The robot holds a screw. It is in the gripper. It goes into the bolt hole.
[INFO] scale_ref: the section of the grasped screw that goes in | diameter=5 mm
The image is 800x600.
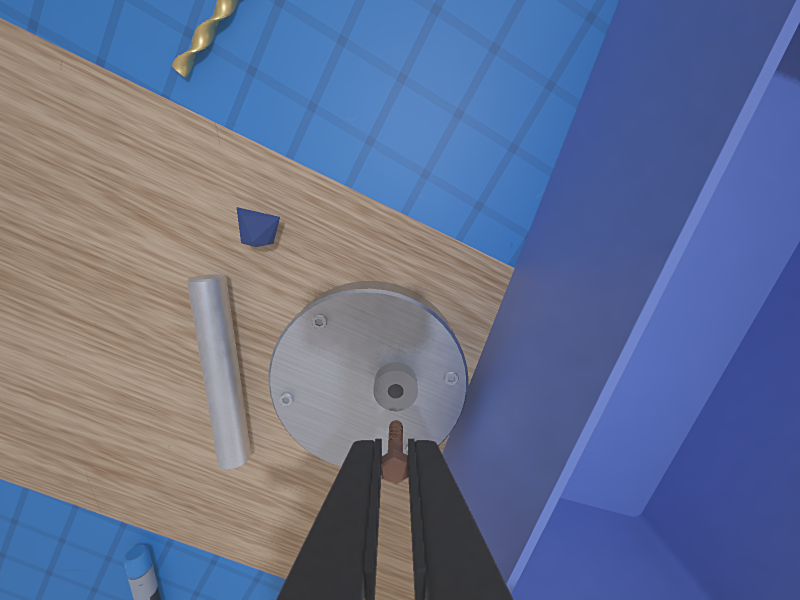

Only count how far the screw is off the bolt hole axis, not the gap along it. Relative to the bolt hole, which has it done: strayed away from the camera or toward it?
away

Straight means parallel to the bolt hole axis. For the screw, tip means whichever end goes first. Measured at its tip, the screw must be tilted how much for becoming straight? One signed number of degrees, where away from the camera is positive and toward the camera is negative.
-3°

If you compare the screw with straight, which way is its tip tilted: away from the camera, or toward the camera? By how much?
Away from the camera, 3 degrees
